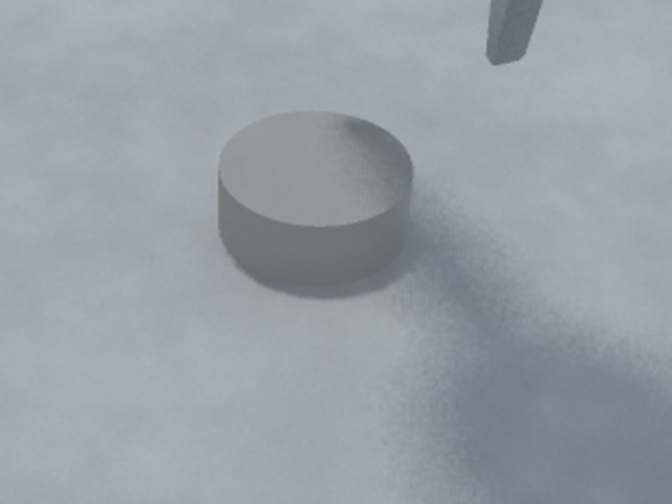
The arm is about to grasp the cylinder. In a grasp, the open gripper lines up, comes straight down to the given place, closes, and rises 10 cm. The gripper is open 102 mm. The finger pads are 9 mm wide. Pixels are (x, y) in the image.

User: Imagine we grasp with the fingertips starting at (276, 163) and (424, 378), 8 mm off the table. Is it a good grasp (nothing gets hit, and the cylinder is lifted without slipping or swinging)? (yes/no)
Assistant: no
